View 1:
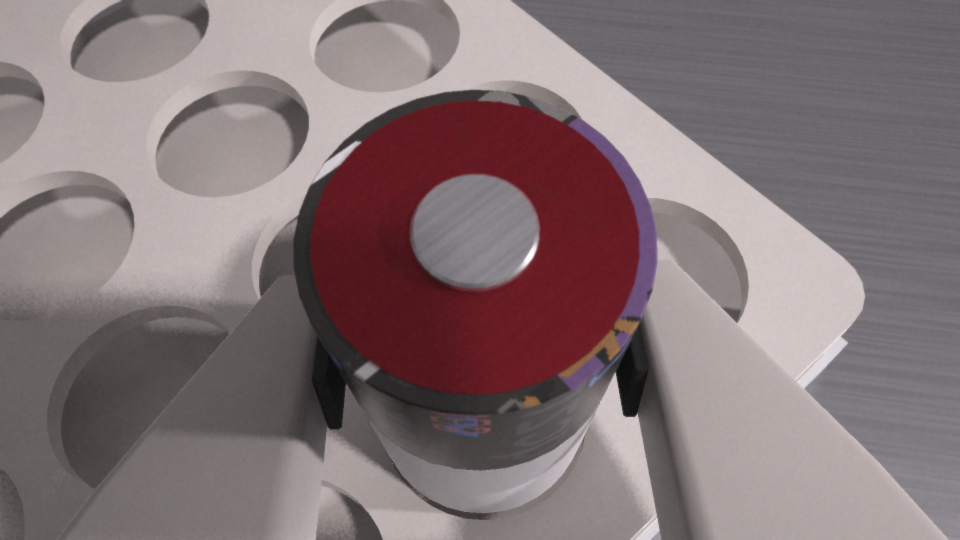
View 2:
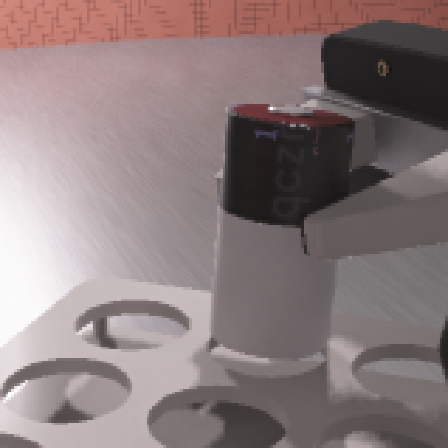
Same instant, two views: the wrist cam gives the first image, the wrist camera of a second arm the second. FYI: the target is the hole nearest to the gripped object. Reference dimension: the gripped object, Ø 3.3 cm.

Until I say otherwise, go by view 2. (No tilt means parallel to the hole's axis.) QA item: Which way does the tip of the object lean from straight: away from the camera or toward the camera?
The tip leans 3° toward the camera.

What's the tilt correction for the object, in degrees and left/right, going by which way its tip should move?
3° right

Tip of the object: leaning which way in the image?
Left
